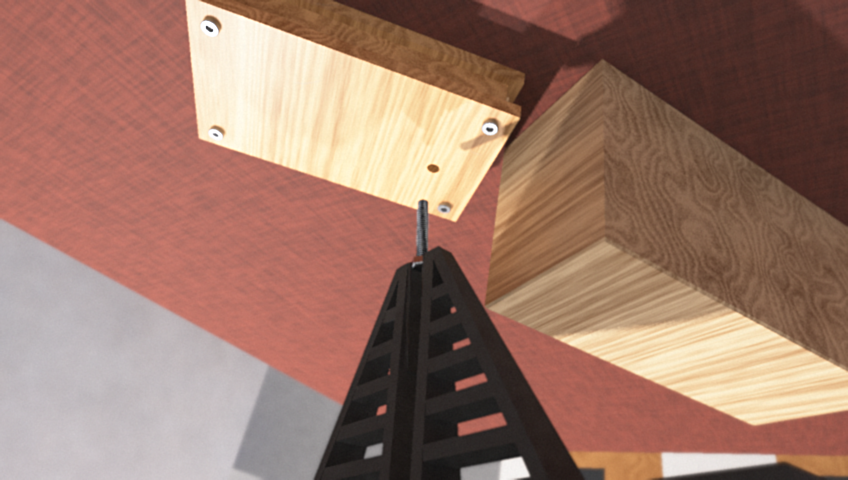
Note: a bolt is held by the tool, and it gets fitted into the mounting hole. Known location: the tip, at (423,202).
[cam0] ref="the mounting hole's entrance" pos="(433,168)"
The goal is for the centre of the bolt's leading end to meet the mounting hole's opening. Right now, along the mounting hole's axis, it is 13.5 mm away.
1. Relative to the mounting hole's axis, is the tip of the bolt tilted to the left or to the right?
Left
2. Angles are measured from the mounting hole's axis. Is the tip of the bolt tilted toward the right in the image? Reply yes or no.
no
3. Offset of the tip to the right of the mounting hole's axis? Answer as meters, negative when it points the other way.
-0.001
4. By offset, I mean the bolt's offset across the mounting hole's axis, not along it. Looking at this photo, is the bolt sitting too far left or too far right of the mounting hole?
It's sitting too far left.
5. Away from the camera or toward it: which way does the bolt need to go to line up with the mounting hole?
away
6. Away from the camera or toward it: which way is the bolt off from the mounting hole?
toward
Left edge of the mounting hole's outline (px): (426,167)
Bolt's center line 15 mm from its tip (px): (422,250)
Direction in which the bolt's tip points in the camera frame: [0.01, -0.84, 0.54]
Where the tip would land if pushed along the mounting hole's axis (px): (431,164)
